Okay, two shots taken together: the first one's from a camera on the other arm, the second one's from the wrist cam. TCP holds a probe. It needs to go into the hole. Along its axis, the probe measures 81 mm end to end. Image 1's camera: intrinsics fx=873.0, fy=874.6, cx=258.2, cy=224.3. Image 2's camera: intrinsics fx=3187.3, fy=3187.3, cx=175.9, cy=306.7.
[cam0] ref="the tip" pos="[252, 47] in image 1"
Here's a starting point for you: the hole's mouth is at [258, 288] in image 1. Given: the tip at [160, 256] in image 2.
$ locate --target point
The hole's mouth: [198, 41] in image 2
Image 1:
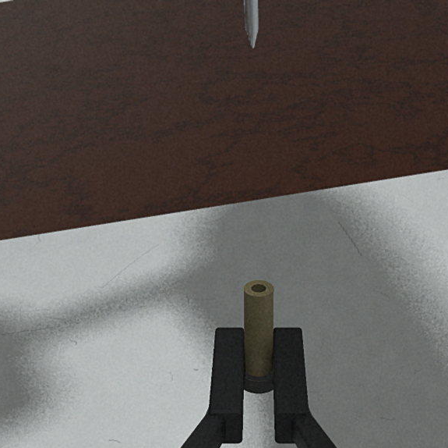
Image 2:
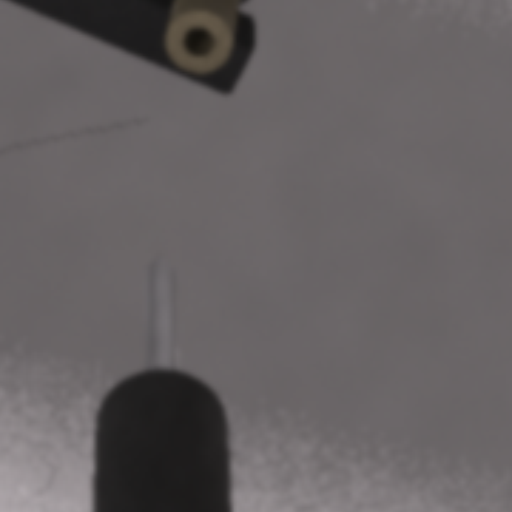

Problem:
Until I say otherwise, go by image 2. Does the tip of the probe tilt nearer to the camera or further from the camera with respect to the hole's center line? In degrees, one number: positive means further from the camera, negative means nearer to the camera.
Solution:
1
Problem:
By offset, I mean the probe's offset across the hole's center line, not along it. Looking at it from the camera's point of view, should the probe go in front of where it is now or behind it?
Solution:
behind
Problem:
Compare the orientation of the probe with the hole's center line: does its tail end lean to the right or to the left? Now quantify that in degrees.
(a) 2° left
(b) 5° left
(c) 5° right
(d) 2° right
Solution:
c
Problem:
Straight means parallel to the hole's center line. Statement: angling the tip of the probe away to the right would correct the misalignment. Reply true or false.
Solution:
true
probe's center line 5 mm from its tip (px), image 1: [251, 19]
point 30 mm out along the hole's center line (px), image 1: [258, 154]
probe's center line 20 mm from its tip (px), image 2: [161, 367]
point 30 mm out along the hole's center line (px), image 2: [172, 165]
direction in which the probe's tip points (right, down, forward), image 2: [-0.01, -0.43, 0.91]
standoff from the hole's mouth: 50.7 mm
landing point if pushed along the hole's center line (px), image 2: [207, 34]
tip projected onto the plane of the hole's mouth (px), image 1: [253, 287]
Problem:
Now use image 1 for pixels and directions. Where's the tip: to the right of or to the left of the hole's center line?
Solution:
left
